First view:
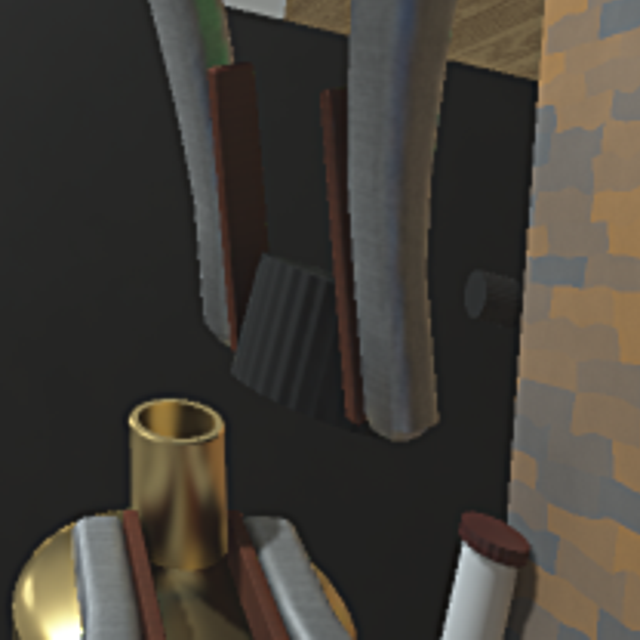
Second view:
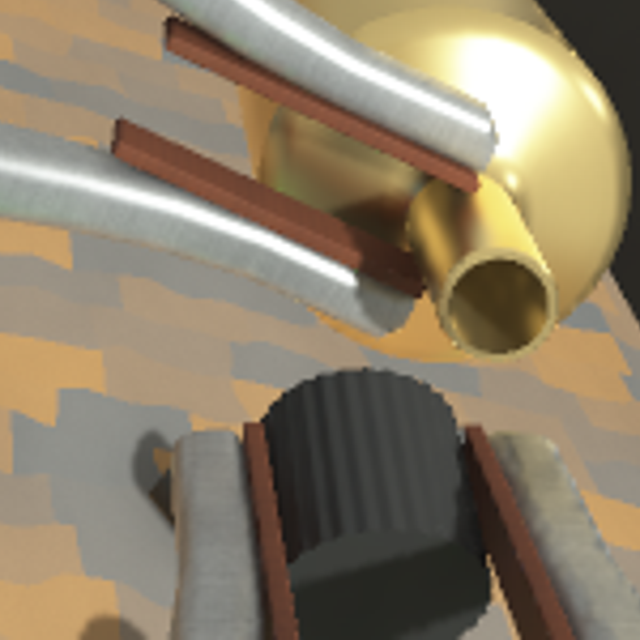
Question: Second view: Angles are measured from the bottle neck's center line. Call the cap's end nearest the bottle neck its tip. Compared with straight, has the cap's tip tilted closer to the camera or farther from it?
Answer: Closer to the camera.
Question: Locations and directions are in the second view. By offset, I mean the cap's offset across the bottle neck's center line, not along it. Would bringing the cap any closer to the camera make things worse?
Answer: No
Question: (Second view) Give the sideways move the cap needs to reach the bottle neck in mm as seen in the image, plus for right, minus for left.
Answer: +17 mm
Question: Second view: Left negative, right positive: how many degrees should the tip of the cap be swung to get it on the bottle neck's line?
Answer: -6.5°
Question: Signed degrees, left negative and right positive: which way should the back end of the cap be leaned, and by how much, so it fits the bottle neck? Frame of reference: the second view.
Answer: +6.5°
